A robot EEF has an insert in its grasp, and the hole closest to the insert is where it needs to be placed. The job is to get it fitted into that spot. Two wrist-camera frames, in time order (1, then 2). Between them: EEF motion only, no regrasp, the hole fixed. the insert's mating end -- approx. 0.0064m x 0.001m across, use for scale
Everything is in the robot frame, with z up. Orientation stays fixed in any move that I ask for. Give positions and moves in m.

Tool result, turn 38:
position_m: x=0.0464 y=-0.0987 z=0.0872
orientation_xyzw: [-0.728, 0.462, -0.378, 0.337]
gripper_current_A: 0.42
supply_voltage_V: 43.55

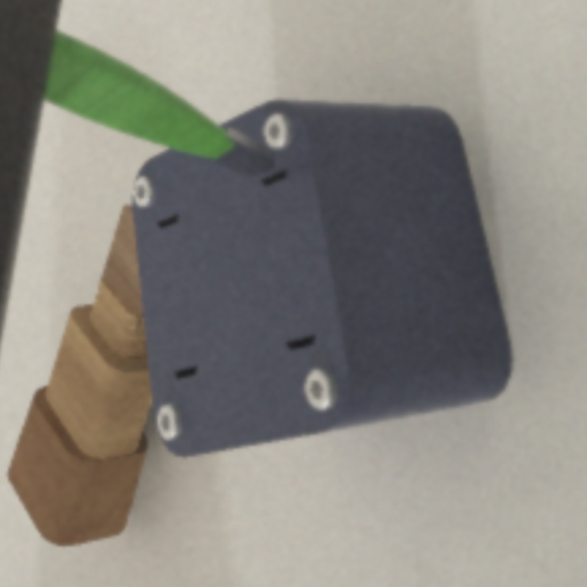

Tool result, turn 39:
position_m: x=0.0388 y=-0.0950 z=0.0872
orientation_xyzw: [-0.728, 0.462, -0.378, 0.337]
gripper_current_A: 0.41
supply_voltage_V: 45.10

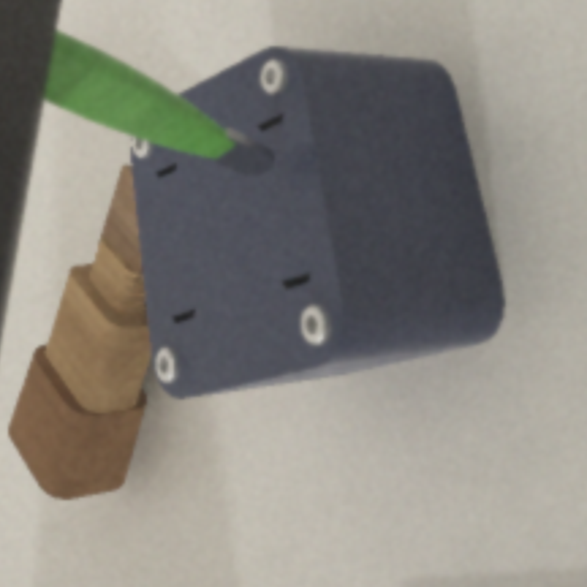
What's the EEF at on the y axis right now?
-0.0950 m
